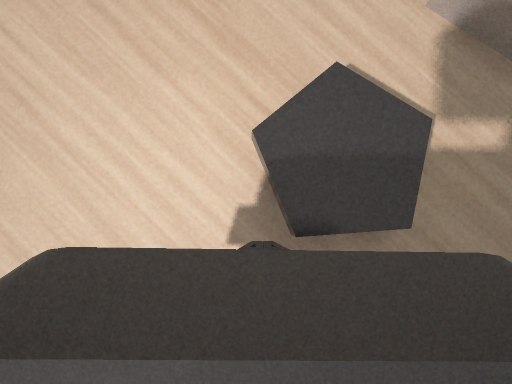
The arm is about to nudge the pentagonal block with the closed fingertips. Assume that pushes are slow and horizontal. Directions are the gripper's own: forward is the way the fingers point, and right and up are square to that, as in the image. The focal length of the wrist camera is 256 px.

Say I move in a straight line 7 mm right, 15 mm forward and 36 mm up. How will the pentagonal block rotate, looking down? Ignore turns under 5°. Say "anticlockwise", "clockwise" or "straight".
clockwise
